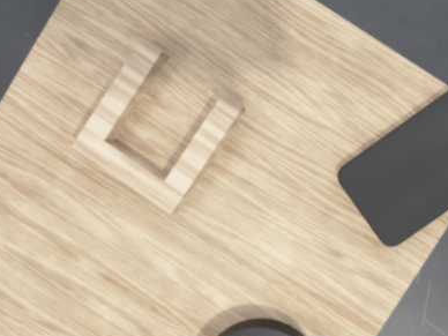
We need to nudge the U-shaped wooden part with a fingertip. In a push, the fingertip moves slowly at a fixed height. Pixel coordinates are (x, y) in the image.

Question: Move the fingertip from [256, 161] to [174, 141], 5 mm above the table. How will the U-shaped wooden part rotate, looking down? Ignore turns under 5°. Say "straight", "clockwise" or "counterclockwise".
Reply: straight
